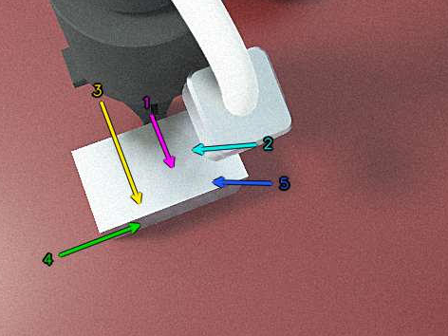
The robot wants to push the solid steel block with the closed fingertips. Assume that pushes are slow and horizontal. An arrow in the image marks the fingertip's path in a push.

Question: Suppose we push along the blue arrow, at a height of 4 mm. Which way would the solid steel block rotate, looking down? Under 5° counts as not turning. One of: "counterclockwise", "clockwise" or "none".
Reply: none
